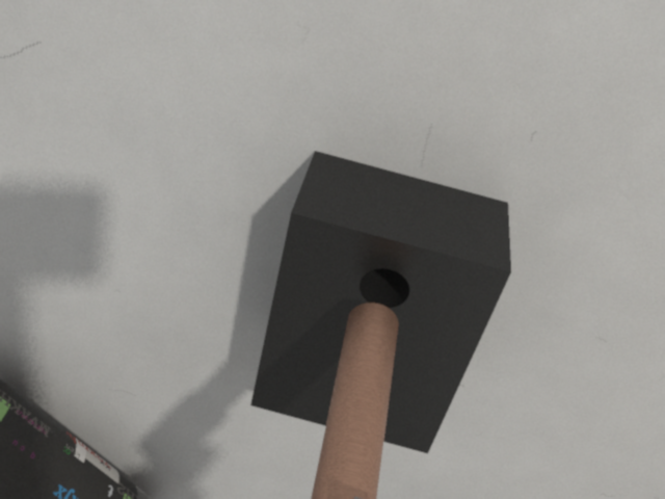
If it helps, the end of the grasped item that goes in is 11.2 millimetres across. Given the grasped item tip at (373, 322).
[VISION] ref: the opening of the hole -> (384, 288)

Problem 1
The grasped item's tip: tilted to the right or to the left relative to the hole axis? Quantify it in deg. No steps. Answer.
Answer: 1 degree left

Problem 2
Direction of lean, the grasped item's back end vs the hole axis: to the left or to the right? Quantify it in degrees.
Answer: 1 degree right

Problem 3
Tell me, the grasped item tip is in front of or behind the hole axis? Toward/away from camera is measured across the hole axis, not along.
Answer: behind

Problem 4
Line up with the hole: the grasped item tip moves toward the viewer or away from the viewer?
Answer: toward
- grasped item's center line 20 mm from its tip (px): (362, 388)
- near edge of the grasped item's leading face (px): (376, 303)
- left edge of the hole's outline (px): (359, 284)
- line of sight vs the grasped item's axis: 42 degrees
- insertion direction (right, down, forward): [0.16, -0.58, 0.80]
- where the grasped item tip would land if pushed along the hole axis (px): (378, 295)
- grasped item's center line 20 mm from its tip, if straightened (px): (361, 387)
